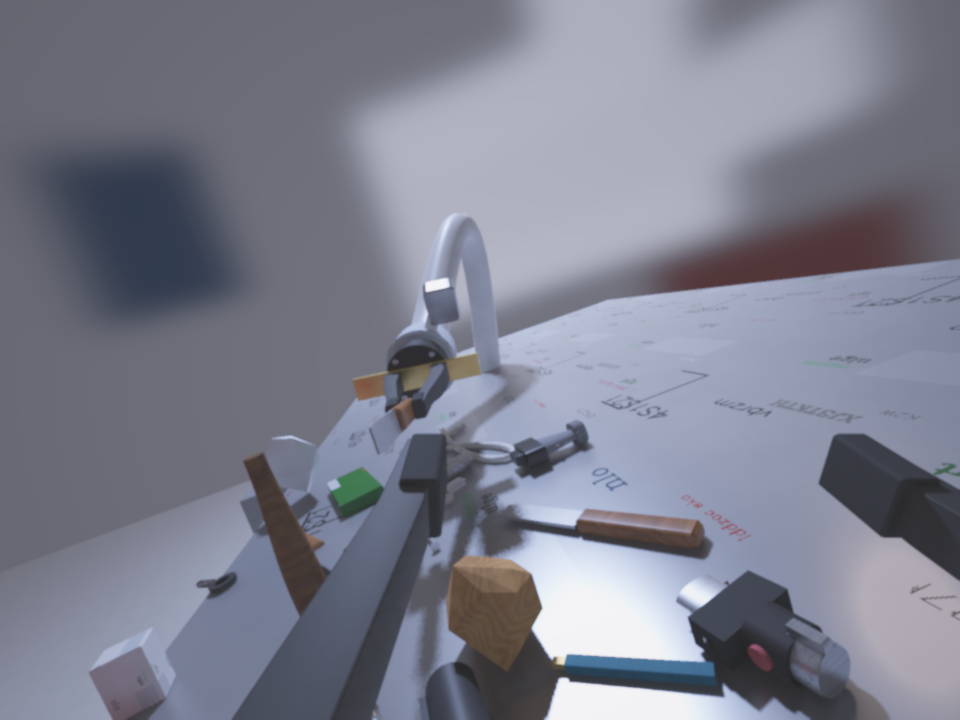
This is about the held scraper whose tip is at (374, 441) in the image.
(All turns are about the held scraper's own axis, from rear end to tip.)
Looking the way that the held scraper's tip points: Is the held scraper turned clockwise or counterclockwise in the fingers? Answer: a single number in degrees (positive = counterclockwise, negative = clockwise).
-7
